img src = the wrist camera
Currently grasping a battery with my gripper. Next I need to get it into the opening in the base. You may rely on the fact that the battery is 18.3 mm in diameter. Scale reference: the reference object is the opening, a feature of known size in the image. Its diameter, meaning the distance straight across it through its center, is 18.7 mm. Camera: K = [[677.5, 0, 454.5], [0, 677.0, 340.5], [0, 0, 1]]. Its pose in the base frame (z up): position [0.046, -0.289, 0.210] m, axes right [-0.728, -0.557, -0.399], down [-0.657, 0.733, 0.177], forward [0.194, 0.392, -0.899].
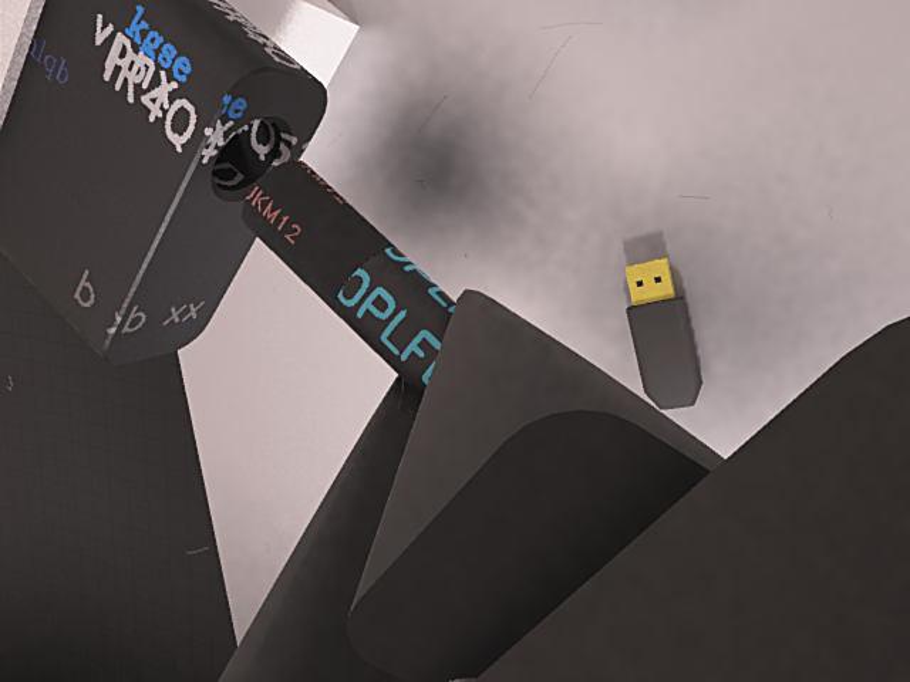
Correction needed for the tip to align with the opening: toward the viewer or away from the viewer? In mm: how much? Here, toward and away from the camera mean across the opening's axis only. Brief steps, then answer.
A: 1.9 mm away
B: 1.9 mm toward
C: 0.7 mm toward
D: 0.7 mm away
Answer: Tip at (275, 194), opening at (253, 160)
Gap along the axis ≈ 10.4 mm
Pushed straight in, it lands at (242, 164)
Its miss has a component of 5.1 px toward the viewer
Scale that way ≈ 2.73 px/mm
Offset = 5.1 / 2.73 = 1.9 mm
Answer: A

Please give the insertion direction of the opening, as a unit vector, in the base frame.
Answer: [1.00, 0.00, 0.00]

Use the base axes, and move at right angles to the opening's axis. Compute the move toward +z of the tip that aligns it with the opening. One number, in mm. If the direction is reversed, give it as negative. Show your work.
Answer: Move toward the bottom of the picture ≈ -2.1 mm, along [0.00, 0.91, 0.41]
Move away from the viewer ≈ 1.9 mm, along [0.00, 0.41, -0.91]
z: -2.1 × 0.41 + 1.9 × -0.91 = -2.6 mm
Answer: -2.6

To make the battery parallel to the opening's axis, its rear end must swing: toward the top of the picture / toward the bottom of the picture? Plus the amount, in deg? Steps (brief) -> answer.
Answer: Tip at (275, 194)
30 mm back along its center line: (373, 287)
If it were straight, that would be at (375, 285)
The difference has a component of 3.4 px toward the bottom of the picture
At about 4.92 px/mm, that's 3.4 / 4.92 = 0.7 mm
Its rear end leans asin(0.7 / 30) = 1° that way, so its tip points toward the top of the picture
Answer: 1 degree up

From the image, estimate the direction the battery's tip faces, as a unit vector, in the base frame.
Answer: [1.00, -0.03, 0.00]

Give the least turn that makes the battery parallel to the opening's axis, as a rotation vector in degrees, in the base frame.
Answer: [0, 0, 1]

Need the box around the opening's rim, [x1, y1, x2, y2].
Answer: [217, 123, 286, 195]

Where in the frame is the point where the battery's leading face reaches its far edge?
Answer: (291, 208)

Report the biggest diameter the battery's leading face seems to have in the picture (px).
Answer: 86

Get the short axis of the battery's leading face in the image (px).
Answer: 45

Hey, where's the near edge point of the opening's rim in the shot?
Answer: (233, 142)

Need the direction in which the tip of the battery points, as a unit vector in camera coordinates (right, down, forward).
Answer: [-0.71, -0.68, 0.18]

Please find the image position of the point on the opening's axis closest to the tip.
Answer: (285, 190)
